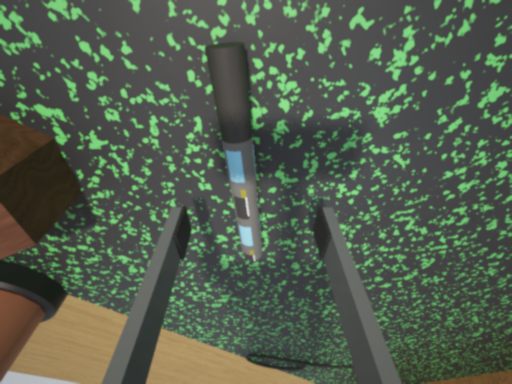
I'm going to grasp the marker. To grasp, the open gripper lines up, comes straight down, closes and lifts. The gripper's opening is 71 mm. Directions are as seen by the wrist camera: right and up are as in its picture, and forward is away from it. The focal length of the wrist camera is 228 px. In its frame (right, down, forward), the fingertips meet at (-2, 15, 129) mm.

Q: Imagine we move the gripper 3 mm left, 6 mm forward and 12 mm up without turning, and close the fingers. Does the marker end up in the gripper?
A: No

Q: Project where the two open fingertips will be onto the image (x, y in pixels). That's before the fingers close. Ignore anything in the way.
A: (187, 196) and (307, 196)

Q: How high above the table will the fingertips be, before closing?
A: 15 mm
